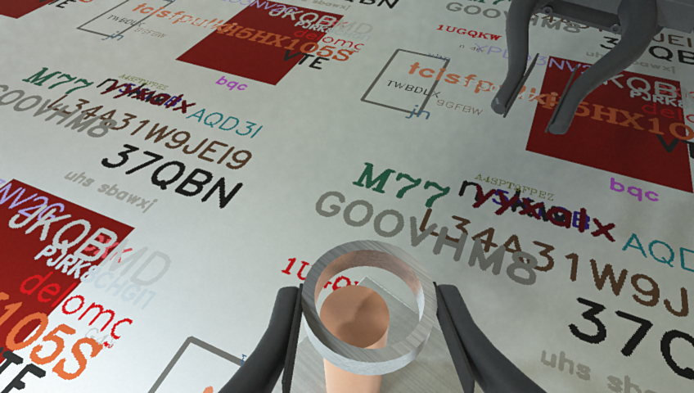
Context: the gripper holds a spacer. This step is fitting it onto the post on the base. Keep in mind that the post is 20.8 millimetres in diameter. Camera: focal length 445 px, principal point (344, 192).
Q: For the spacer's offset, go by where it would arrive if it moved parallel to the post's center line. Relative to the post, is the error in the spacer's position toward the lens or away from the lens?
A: Toward the lens
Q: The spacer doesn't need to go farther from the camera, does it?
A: Yes, it does.
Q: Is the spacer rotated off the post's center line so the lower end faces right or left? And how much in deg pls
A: 1.5 degrees left
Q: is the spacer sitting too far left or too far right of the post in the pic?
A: too far right
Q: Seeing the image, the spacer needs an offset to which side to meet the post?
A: The left
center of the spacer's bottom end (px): (367, 310)
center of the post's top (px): (354, 315)
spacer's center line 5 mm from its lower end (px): (368, 301)
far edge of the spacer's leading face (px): (369, 256)
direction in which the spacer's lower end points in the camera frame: [-0.02, 0.67, 0.74]
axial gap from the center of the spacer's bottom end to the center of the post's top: 12.4 mm
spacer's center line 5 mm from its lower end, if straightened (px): (368, 301)
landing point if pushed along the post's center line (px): (366, 331)
